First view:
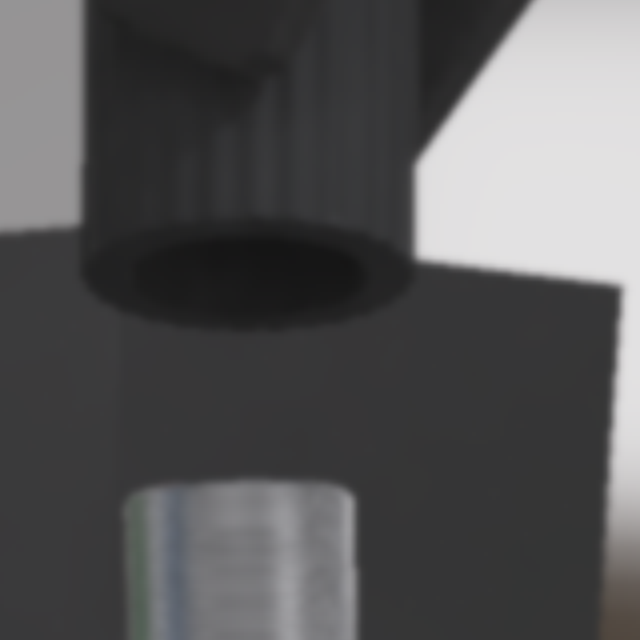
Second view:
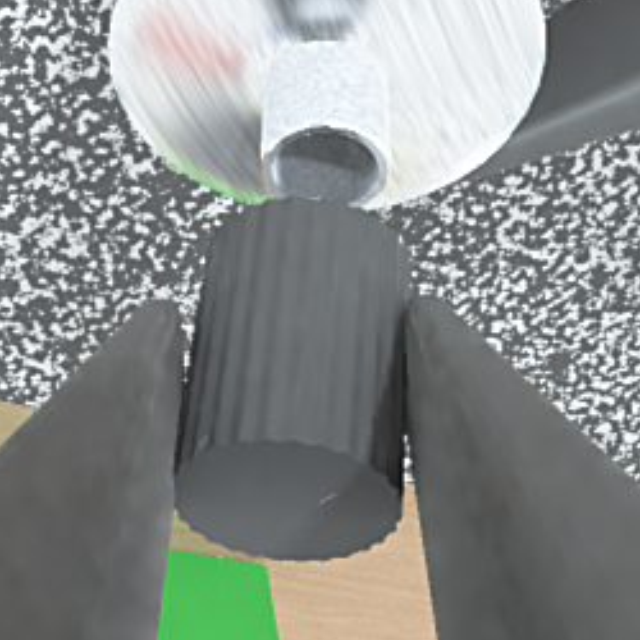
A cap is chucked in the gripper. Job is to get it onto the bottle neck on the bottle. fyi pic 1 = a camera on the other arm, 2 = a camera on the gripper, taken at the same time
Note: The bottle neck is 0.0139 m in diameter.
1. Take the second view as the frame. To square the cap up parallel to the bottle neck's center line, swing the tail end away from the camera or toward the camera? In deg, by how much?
0°
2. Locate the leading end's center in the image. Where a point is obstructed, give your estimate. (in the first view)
(248, 278)
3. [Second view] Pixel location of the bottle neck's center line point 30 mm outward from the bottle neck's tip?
(325, 402)
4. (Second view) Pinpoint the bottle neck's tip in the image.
(325, 171)
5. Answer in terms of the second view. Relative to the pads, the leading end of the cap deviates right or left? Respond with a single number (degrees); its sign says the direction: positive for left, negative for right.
-5
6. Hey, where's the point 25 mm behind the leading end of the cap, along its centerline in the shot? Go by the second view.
(287, 479)
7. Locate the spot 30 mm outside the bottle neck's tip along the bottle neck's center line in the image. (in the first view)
(227, 4)
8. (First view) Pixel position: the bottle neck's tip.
(238, 499)
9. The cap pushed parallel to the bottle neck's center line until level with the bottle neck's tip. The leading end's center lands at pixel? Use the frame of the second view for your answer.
(308, 168)
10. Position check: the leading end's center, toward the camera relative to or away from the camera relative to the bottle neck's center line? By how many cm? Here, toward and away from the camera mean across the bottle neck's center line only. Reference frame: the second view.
toward, 0.04 cm
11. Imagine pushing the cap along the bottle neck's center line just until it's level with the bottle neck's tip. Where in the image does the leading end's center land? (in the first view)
(253, 503)
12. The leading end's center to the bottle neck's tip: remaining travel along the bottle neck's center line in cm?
1.38 cm
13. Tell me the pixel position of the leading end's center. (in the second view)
(308, 267)
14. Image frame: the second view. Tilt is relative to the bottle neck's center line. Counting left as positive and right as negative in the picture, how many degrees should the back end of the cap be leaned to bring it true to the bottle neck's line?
-4°
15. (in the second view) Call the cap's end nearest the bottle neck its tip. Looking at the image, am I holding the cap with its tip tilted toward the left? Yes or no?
No
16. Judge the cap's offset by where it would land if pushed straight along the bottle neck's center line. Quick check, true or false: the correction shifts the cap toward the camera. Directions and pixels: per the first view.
True
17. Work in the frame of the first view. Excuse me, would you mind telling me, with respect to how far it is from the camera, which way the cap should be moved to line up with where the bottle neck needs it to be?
Nearer the camera
